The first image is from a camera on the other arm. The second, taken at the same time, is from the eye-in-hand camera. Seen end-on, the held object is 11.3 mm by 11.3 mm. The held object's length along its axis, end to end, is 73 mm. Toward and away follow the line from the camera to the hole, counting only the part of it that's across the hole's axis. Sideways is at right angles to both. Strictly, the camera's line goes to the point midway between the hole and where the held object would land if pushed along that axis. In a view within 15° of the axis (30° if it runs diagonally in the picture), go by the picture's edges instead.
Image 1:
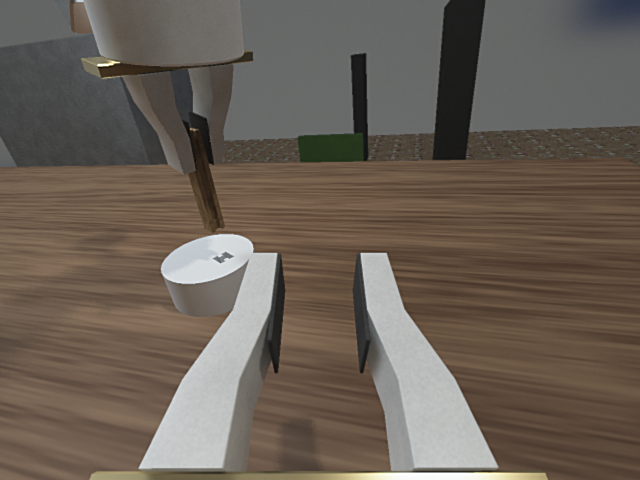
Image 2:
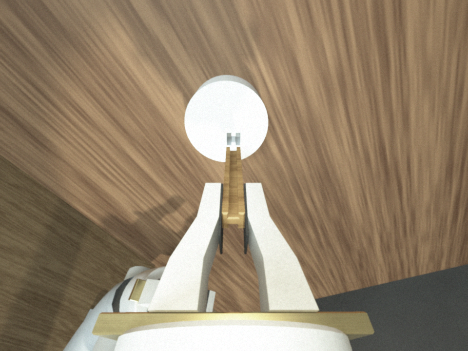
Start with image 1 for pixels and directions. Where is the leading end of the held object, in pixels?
(215, 228)
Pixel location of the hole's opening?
(223, 257)
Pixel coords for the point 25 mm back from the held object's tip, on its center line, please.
(206, 198)
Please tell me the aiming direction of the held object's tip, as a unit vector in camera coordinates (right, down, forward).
[0.09, 0.87, 0.49]
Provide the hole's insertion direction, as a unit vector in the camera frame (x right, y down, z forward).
[0.09, 0.86, 0.49]
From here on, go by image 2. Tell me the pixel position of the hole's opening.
(233, 139)
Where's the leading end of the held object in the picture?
(233, 152)
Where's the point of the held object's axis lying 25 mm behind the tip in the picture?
(233, 169)
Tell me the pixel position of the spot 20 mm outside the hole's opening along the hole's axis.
(233, 149)
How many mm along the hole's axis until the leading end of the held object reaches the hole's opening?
26.1 mm
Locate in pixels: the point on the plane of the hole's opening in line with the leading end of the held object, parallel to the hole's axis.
(233, 139)
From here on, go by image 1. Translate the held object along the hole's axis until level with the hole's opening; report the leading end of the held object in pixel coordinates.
(223, 257)
